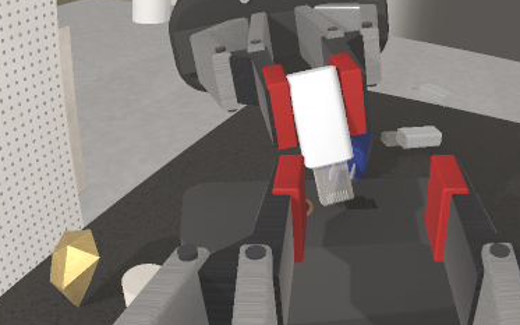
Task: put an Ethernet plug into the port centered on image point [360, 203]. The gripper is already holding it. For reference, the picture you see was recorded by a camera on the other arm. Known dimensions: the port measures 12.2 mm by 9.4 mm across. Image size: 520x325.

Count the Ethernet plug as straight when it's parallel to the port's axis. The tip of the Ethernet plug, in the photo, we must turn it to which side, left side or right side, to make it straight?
left
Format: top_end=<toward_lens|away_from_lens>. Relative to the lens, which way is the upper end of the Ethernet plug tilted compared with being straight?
top_end=away_from_lens
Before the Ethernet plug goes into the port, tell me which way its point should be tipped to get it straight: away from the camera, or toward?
Away
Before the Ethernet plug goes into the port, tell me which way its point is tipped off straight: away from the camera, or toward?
Toward
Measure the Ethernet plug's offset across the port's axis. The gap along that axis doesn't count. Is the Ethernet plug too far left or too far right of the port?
left
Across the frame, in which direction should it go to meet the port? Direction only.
right
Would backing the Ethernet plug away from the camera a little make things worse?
No
